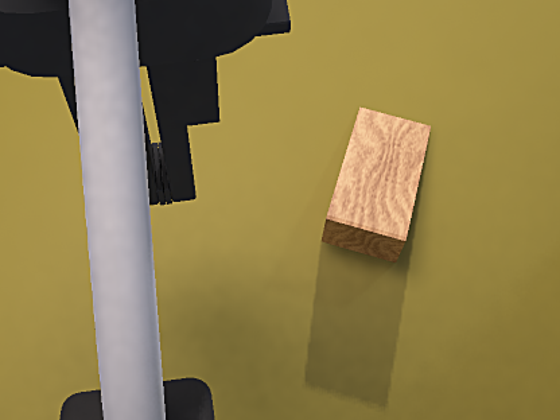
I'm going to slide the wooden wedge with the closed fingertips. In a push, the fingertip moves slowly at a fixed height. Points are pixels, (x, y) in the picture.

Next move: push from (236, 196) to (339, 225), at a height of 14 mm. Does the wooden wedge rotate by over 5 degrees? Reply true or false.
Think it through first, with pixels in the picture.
In the picture, it goes mostly right.
The center of mass is at (374, 194).
The push's line passes below the center of mass.
Pushing right, below the center of mass, turns it counterclockwise.
Answer: true
